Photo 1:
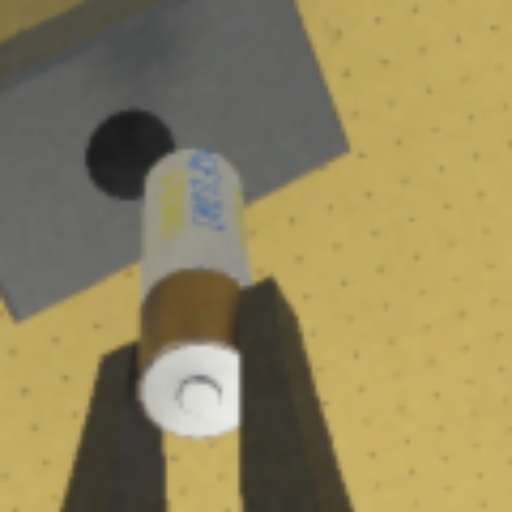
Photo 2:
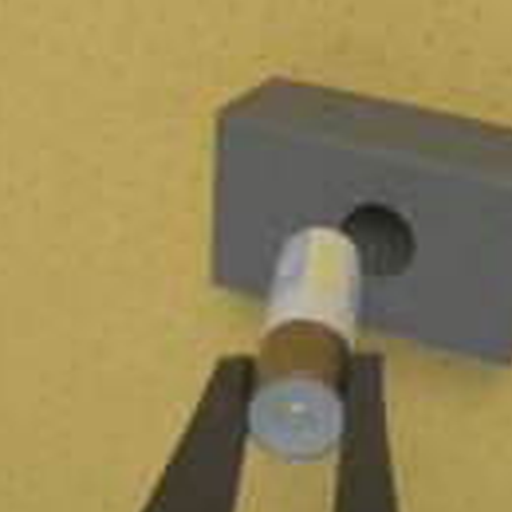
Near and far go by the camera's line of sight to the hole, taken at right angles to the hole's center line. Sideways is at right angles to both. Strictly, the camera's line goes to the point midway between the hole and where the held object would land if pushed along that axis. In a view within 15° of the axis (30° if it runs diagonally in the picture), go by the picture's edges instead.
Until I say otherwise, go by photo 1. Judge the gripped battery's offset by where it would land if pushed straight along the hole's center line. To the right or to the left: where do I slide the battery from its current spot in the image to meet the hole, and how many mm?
To the left, 4.2 mm
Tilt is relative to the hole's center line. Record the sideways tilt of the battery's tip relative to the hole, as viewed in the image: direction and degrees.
Right, 17°
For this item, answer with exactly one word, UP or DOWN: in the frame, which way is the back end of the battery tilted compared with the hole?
DOWN
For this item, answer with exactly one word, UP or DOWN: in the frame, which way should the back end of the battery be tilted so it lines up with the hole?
UP
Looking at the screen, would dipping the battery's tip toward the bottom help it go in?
Yes
